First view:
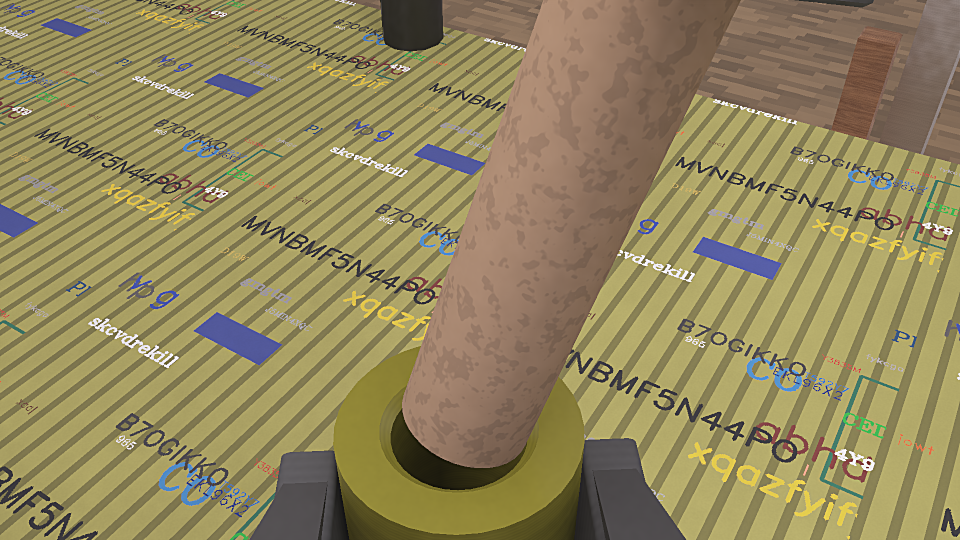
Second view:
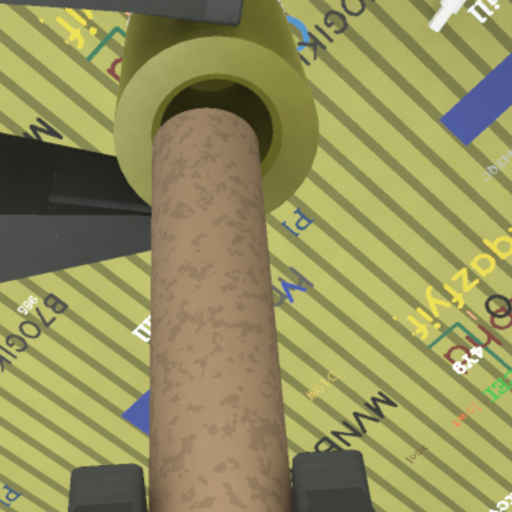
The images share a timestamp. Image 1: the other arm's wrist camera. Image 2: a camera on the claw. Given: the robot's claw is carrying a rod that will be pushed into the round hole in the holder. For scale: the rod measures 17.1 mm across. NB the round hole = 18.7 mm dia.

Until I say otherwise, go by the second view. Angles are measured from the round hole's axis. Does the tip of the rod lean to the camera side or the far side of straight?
It leans to the camera side, by 17.9°.
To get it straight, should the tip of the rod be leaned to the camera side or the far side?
Lean it 17.9° to the far side.
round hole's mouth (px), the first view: (459, 426)
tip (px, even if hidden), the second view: (205, 141)
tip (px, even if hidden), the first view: (461, 426)
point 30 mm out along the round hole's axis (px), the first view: (453, 250)
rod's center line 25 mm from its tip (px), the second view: (210, 253)
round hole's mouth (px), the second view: (217, 136)
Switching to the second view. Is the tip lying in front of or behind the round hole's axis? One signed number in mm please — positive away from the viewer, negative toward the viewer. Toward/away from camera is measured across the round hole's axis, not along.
-0.1
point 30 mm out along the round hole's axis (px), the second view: (224, 218)
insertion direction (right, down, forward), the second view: [-0.08, -0.46, 0.88]
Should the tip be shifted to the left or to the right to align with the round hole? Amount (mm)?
2.0 mm right
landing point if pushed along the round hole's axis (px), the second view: (204, 136)
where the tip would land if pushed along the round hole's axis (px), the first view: (461, 437)
